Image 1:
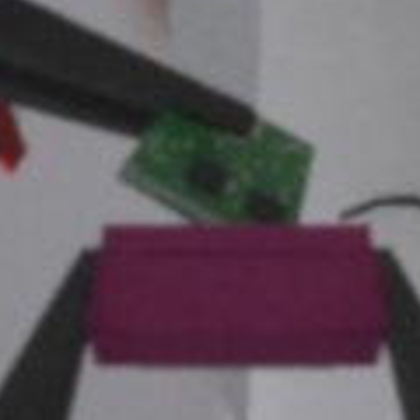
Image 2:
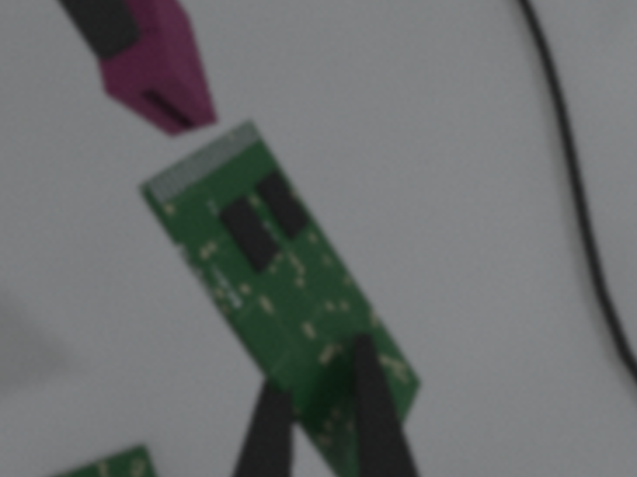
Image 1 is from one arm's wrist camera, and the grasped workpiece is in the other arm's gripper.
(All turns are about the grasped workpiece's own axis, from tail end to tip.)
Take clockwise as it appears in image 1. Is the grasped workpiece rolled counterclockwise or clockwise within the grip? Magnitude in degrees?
23° clockwise
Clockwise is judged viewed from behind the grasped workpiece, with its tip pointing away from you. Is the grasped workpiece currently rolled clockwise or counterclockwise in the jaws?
counterclockwise
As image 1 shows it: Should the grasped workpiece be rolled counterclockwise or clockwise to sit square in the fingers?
counterclockwise
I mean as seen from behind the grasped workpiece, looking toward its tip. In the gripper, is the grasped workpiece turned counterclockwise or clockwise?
counterclockwise
